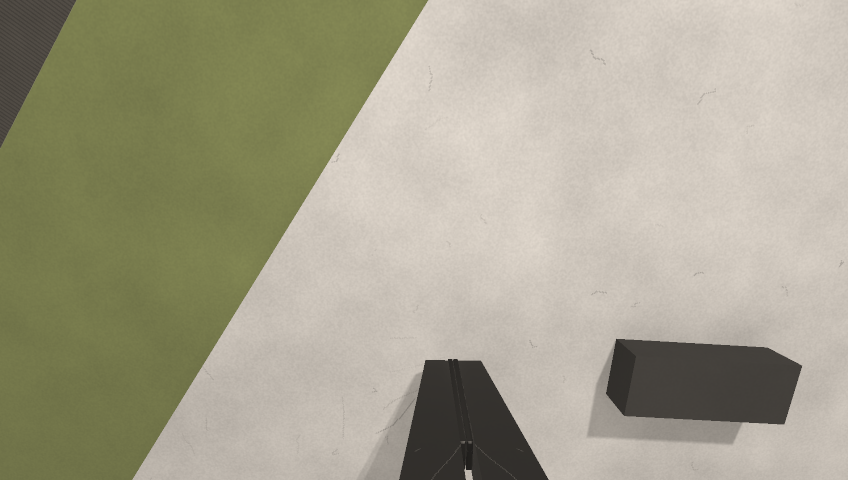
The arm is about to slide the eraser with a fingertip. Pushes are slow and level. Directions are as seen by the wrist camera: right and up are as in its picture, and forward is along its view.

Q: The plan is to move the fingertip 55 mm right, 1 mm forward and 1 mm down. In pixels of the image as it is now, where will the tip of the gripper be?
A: (628, 372)

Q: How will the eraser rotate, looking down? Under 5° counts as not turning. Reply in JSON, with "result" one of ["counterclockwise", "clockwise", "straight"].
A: {"result": "straight"}
